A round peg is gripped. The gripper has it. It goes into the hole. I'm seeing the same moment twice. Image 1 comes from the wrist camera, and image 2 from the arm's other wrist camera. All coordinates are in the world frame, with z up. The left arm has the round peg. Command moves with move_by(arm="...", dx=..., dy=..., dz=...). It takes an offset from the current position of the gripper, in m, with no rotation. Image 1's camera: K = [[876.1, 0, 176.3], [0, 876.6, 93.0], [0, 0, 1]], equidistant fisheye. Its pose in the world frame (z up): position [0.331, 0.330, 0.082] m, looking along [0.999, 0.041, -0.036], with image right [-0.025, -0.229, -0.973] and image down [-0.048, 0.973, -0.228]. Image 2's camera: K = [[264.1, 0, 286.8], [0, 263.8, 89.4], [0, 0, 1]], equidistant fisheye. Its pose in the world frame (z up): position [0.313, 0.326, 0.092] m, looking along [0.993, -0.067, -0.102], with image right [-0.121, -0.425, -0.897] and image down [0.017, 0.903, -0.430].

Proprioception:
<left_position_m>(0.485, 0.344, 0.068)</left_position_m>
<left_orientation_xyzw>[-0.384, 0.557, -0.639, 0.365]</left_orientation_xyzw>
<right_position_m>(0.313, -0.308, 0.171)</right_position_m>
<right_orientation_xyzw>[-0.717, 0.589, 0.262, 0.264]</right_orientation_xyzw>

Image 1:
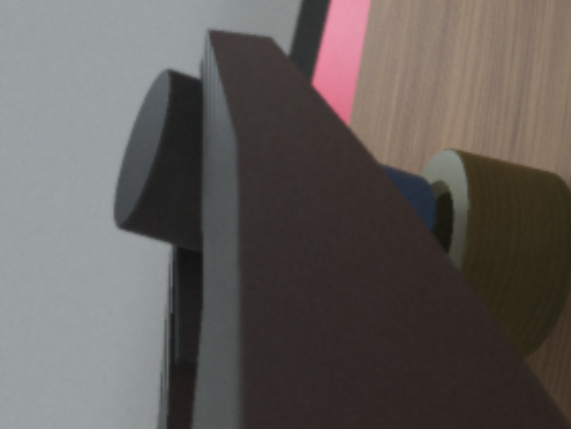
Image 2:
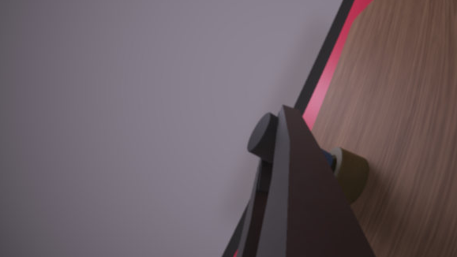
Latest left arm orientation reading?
[-0.384, 0.557, -0.639, 0.365]

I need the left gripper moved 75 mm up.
move_by(arm="left", dx=0.000, dy=0.000, dz=0.075)
